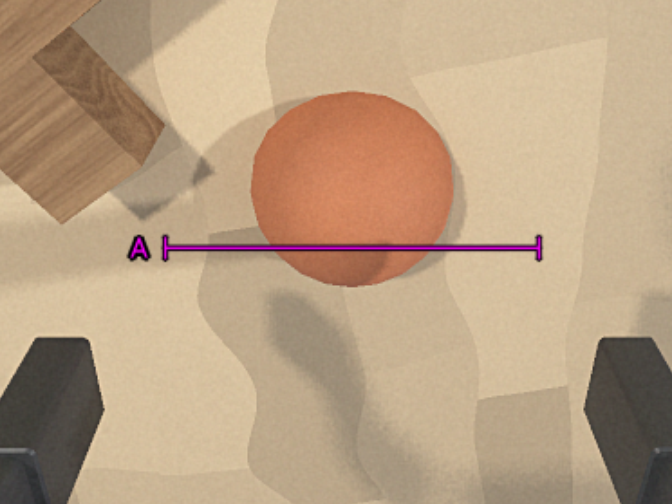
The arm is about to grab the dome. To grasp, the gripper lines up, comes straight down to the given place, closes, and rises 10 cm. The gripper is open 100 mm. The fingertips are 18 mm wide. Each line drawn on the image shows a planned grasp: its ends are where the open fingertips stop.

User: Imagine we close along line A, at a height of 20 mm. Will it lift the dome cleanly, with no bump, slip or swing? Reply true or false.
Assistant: false
